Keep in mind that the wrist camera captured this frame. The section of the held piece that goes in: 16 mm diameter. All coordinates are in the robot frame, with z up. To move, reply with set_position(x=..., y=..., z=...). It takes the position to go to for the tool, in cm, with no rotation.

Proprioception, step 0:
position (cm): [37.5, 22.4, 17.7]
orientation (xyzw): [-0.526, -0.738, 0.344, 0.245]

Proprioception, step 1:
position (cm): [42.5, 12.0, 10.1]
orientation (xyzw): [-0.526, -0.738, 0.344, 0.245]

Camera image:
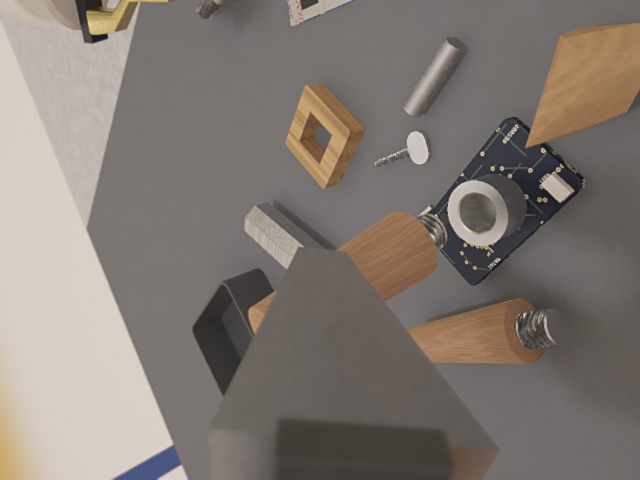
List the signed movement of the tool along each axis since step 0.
[5.0, -10.4, -7.6]
